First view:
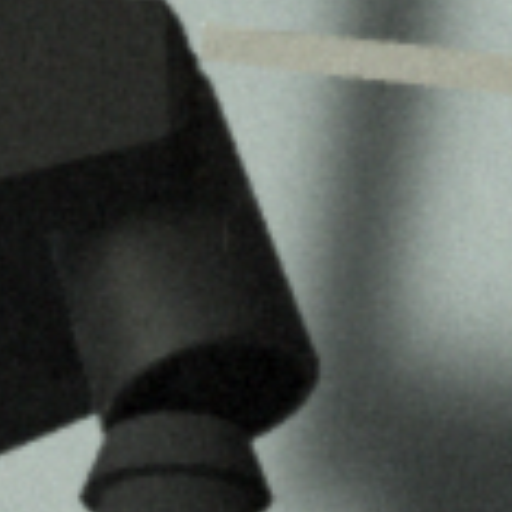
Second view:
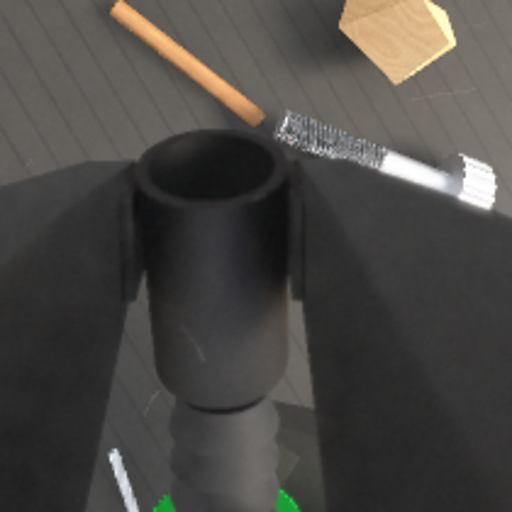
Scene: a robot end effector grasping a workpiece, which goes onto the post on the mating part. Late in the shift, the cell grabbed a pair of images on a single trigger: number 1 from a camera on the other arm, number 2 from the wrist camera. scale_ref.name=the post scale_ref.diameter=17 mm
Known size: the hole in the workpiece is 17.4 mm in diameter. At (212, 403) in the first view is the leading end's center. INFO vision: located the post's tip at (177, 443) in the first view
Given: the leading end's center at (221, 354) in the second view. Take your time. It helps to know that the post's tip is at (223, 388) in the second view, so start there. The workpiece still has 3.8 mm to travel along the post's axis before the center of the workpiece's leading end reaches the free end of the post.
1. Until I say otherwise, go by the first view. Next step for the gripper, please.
Tilt the workpiece's back end 16° right and 5° toward the camera, pivoting on its leading end. Move the workpiece 3.1 mm left and 0.5 mm away from the camera. Then guide it straight on.

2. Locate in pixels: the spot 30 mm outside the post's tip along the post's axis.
(182, 164)

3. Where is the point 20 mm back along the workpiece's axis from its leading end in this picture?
(156, 232)

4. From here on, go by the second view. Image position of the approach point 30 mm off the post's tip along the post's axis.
(220, 196)

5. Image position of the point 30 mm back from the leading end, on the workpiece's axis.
(212, 191)

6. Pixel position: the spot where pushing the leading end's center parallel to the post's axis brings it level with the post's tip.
(222, 377)

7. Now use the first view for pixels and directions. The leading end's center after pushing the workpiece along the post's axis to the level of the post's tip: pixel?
(212, 441)
